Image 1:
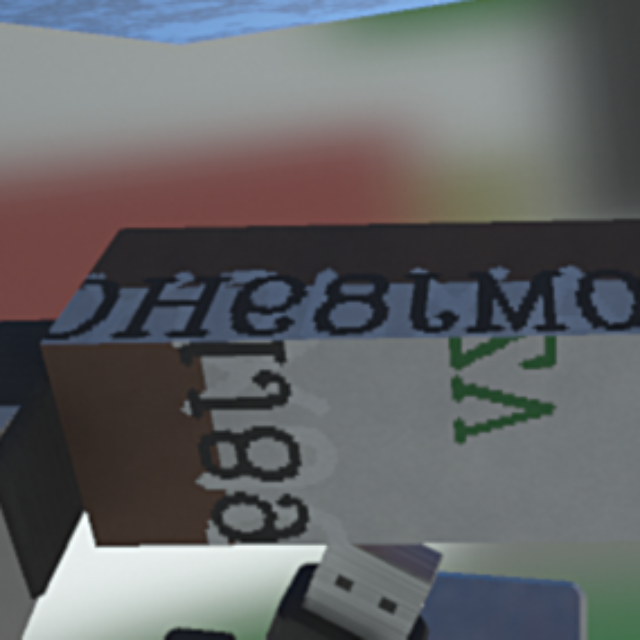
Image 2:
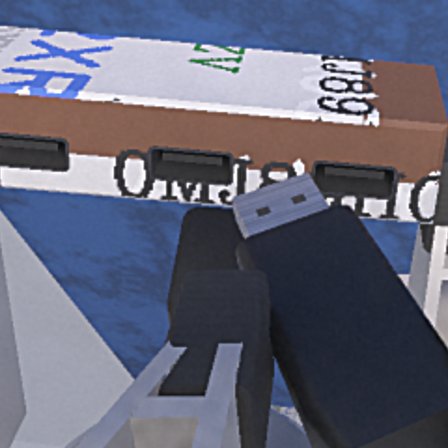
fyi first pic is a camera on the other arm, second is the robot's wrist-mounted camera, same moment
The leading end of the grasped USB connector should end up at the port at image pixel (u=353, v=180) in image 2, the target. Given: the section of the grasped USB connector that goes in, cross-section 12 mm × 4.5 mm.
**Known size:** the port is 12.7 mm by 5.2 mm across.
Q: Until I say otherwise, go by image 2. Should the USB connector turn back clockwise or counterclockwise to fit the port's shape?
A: clockwise
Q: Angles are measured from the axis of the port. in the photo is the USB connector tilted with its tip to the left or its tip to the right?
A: left
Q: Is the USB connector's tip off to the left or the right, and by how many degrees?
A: The left, 22.0°
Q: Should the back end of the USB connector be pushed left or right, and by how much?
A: Left, 22.0°
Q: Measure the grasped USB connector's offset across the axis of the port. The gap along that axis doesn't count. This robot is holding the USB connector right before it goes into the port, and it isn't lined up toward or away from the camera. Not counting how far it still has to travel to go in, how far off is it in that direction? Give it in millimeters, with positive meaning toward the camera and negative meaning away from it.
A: +2 mm
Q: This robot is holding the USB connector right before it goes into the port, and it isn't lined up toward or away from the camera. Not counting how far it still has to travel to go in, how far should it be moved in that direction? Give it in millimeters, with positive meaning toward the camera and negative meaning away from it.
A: -2 mm
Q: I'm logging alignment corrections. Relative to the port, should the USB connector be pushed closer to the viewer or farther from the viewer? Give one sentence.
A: It should be pushed farther from the viewer.
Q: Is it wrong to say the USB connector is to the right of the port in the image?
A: Yes
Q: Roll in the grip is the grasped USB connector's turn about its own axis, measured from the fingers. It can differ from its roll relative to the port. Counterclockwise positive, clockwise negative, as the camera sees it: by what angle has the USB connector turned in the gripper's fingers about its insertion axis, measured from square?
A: 6.7°
